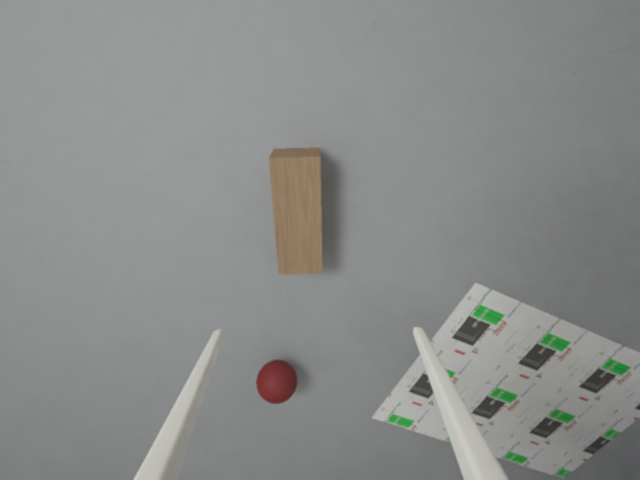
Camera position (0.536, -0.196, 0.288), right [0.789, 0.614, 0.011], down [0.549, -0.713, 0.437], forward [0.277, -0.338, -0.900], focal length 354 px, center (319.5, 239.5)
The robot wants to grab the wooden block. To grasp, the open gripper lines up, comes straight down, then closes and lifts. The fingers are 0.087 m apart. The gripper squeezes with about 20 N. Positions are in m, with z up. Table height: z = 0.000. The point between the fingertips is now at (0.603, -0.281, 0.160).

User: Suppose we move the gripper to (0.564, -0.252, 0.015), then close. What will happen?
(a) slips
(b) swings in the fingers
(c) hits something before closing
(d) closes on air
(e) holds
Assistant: e

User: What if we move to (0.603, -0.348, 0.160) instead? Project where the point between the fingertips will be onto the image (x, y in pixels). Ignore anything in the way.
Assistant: (240, 411)

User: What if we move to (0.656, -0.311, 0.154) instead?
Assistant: (362, 405)

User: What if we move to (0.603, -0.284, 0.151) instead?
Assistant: (314, 322)

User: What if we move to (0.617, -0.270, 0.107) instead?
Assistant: (348, 271)
